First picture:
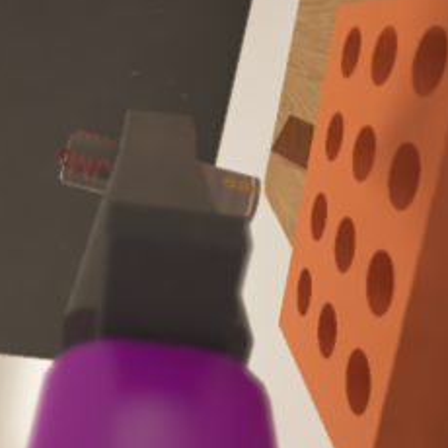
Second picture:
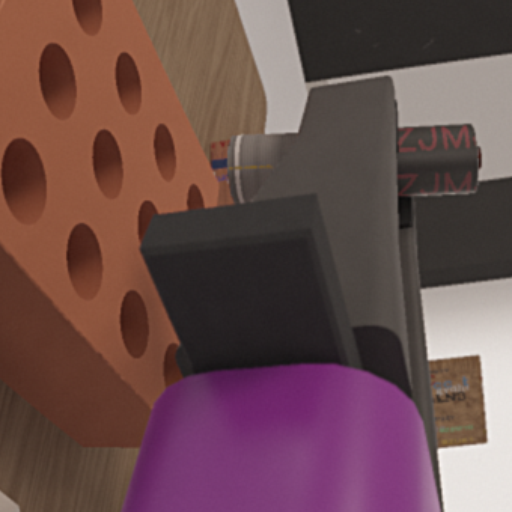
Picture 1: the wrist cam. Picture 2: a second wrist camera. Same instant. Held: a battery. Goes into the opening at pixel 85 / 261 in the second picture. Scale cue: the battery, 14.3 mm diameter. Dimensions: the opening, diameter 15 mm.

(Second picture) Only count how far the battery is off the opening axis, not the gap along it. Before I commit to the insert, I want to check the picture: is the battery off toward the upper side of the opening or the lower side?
It's off toward the upper side in the picture.

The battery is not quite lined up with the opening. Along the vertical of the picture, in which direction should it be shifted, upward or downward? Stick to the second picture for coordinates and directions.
Downward

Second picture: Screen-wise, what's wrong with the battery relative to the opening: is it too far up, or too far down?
It's too far up on the screen.

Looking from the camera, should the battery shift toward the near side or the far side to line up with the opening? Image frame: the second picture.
Near side

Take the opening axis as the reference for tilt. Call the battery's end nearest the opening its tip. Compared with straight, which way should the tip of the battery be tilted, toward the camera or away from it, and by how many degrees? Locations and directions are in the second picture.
Away from the camera, 6°

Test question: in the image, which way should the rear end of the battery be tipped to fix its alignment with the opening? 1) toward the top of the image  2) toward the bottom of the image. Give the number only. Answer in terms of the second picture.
1
